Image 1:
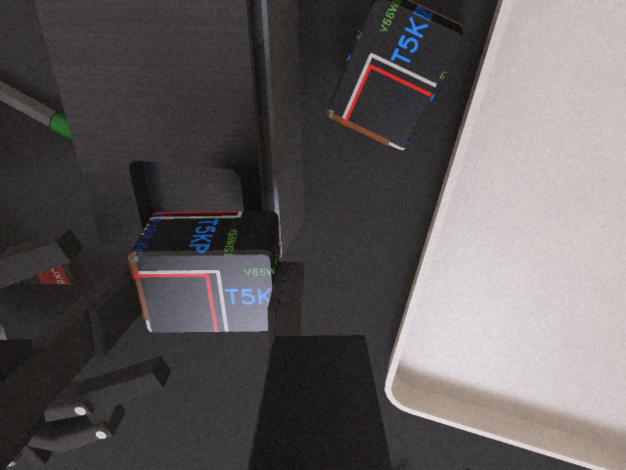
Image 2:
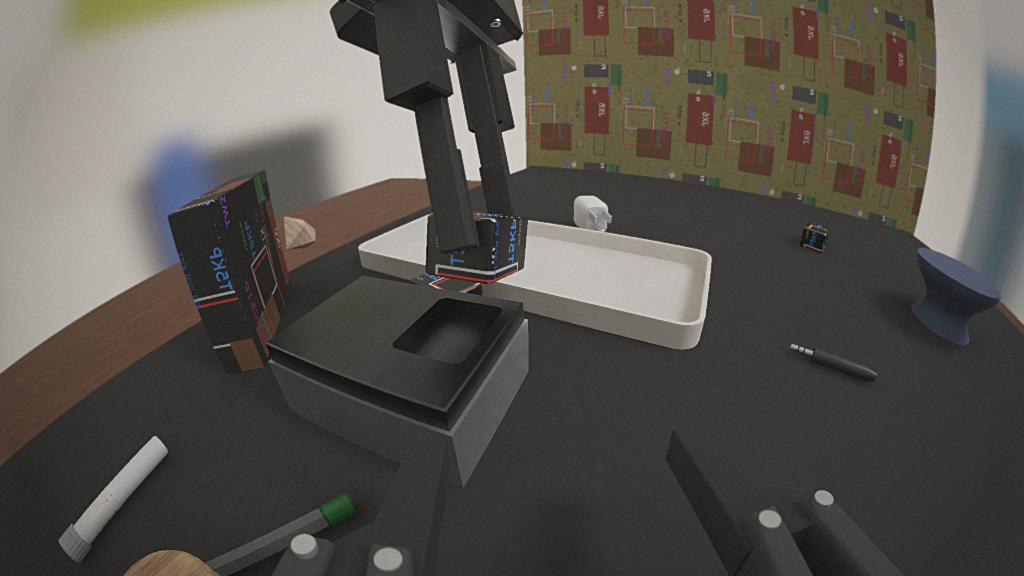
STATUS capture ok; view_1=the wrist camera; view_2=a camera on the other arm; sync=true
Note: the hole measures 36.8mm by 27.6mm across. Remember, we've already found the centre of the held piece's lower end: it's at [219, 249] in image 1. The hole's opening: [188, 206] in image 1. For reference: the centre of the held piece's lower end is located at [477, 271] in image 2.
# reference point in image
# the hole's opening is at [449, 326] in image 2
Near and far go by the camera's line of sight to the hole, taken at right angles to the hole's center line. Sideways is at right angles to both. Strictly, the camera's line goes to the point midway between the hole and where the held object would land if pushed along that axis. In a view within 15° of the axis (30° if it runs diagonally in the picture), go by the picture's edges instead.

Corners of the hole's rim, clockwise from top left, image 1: [126, 159], [239, 170], [247, 251], [144, 237]
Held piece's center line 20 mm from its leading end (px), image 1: [206, 294]
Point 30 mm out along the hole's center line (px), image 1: [133, 258]
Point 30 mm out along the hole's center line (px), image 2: [439, 247]
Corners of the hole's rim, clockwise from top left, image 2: [388, 346], [441, 296], [504, 307], [459, 365]
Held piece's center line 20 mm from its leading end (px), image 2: [481, 216]
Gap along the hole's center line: 14.6 mm
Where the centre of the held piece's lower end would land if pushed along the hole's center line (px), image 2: [480, 306]
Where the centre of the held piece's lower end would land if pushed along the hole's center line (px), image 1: [239, 224]

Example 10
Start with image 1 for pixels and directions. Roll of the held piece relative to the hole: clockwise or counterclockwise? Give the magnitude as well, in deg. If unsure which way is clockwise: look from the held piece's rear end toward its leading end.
0.0°

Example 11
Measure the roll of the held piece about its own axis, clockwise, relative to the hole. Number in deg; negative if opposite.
0.0

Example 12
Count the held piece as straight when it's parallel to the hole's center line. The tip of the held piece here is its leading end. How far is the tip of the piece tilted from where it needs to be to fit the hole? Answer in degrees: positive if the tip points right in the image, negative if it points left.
-11.5°

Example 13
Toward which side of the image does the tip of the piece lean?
Left

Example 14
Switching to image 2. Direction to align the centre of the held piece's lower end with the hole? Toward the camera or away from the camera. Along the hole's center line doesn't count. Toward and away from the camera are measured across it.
Toward

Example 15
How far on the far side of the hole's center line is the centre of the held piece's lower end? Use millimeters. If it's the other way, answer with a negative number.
+12.2
